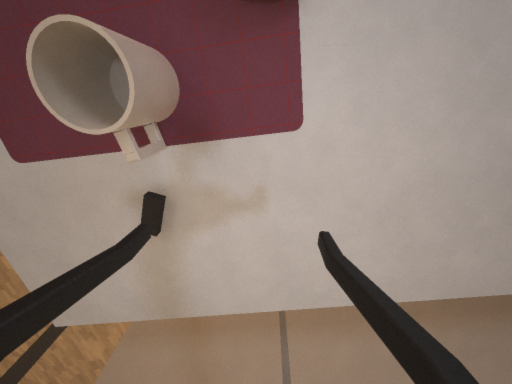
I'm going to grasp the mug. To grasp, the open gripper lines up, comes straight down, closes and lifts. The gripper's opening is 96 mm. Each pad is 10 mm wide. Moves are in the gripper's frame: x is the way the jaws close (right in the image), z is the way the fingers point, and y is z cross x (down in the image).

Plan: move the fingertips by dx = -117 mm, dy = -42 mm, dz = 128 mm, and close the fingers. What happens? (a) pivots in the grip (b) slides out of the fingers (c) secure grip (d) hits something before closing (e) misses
c

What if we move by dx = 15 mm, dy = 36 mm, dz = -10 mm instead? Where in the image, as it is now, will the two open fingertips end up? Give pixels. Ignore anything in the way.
[177, 293] and [340, 301]

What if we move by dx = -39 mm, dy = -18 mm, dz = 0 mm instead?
[74, 200] and [248, 206]
